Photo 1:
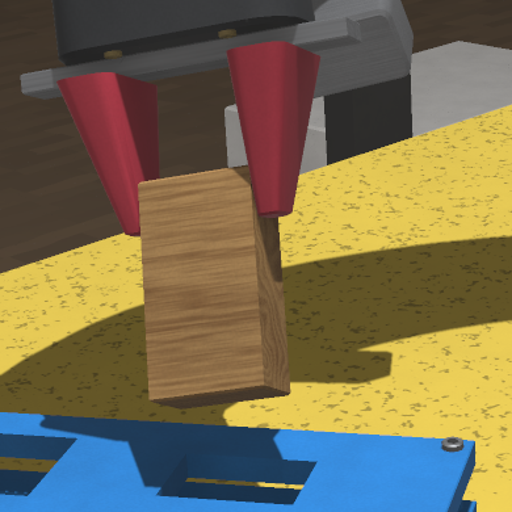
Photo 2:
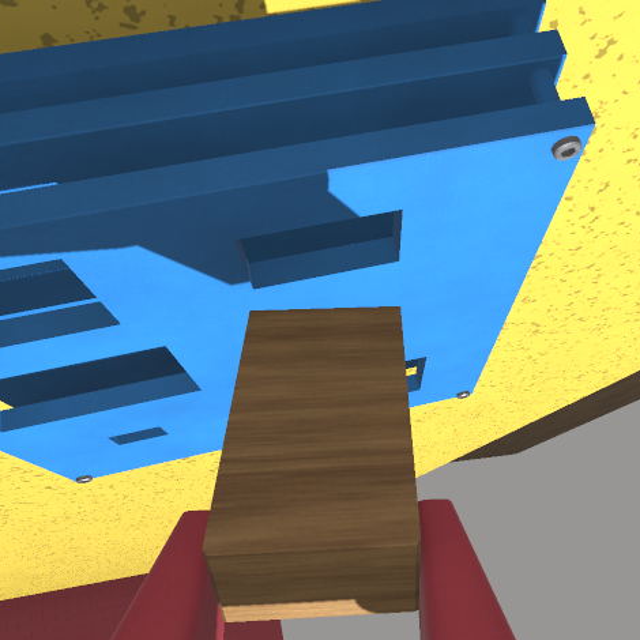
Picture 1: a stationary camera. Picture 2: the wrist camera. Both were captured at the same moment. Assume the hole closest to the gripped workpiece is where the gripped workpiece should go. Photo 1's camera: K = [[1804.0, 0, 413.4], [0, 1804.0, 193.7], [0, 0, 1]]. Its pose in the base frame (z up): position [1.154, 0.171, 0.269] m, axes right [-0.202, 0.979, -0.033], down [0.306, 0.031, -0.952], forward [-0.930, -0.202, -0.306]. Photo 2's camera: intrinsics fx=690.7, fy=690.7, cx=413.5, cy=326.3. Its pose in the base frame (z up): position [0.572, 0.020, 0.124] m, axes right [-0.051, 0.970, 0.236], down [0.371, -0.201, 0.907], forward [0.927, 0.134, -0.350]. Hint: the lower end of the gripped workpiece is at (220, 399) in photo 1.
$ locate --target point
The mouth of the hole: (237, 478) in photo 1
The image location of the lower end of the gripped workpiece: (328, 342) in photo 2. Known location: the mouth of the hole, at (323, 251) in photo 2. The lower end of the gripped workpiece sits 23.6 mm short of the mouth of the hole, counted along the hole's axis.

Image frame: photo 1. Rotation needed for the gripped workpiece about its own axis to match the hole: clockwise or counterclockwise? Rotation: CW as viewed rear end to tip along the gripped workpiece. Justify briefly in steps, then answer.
Across its tip, its midline runs from (167, 406) to (275, 392)
Matched to the hole, that would run from (166, 405) to (276, 392)
So it's rolled about 2° clockwise
Answer: Counterclockwise

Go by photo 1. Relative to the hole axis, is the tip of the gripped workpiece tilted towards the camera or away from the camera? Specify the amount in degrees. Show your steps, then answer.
If it were straight, the gripped workpiece would be seen about 66° from end-on
It's seen about 98° from end-on
Its rear end leans 98 - 66 = 32° away from the camera, so its tip points towards the camera
Answer: Towards, 32°

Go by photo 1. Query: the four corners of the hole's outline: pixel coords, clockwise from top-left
(186, 453), (317, 461), (292, 505), (155, 495)

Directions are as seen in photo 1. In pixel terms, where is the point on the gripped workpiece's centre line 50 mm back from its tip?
(209, 221)

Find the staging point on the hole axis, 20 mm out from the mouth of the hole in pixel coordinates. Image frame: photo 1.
(233, 412)

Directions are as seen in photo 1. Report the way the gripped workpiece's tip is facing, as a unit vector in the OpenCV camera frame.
[0.09, 0.97, -0.24]

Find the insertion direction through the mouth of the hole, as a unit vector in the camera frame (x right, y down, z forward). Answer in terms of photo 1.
[0.03, 0.95, 0.31]

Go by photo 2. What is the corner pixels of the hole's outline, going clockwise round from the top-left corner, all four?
(233, 240), (402, 209), (399, 261), (253, 289)

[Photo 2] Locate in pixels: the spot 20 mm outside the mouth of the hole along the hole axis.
(340, 325)

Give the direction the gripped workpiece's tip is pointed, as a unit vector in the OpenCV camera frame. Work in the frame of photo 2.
[-0.07, -0.62, 0.78]

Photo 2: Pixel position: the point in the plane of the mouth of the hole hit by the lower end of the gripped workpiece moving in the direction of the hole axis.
(310, 253)

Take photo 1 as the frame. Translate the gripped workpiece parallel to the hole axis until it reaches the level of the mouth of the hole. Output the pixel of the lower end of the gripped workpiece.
(226, 477)

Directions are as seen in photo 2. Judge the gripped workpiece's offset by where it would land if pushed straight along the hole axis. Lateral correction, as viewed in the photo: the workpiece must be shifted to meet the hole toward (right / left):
Right
